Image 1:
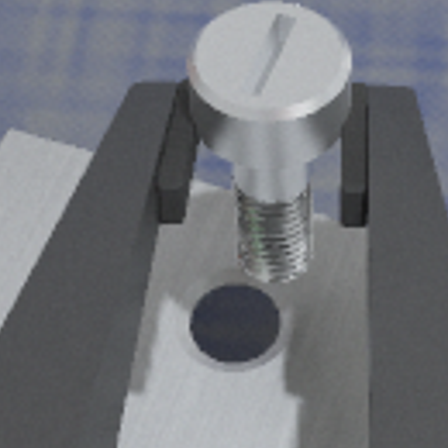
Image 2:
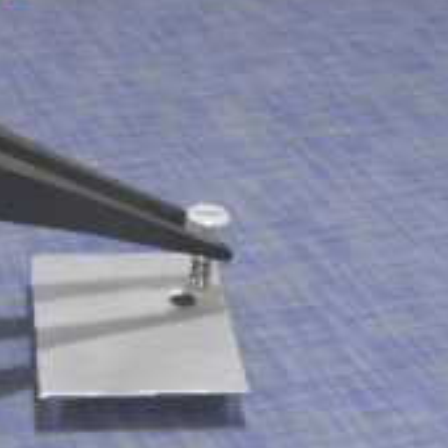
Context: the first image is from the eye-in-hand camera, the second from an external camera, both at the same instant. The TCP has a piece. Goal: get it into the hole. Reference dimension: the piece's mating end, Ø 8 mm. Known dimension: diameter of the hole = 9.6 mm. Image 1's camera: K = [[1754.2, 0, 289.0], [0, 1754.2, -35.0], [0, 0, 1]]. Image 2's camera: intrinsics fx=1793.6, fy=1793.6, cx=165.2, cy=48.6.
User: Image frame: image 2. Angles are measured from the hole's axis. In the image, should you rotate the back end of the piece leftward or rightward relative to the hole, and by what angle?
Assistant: Leftward, 4°

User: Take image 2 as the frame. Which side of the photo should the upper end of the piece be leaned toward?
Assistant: The left.

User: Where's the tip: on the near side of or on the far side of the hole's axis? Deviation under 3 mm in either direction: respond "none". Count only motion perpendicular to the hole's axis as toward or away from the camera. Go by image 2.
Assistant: none
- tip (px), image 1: (275, 254)
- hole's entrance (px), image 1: (234, 318)
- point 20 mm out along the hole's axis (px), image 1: (226, 208)
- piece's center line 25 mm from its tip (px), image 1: (269, 90)
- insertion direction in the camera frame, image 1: [0.02, 0.68, 0.74]
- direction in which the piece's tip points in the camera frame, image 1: [0.01, 0.73, 0.69]
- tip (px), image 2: (199, 287)
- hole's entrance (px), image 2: (182, 298)
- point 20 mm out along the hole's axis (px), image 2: (185, 249)
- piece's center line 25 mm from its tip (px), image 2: (207, 225)
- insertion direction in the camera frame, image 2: [-0.04, 0.92, 0.39]
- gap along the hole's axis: 5.8 mm
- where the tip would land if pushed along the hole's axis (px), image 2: (198, 301)
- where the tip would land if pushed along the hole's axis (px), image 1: (276, 284)
